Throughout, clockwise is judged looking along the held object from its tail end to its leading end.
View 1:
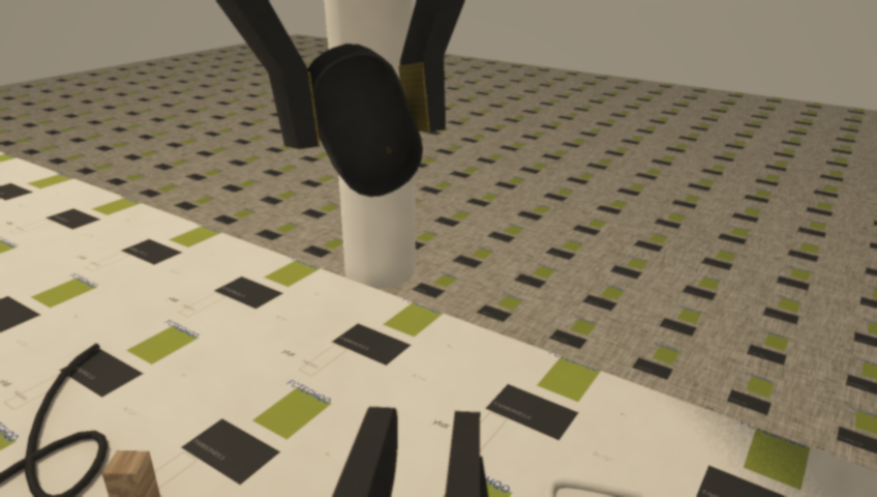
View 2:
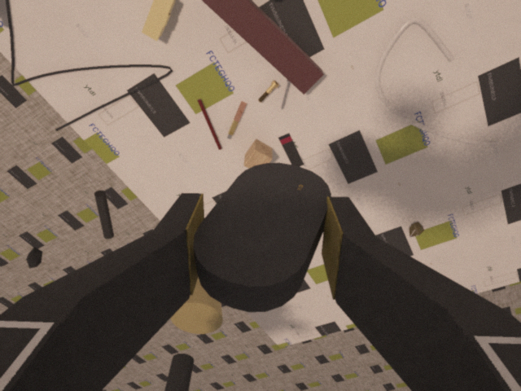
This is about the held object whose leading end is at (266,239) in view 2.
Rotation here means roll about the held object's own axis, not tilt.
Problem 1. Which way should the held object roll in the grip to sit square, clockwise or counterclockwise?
Counterclockwise

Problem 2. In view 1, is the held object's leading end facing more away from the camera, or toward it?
Toward

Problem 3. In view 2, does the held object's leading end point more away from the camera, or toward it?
Away

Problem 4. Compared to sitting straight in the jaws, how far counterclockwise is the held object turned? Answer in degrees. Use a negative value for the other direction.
-21.8
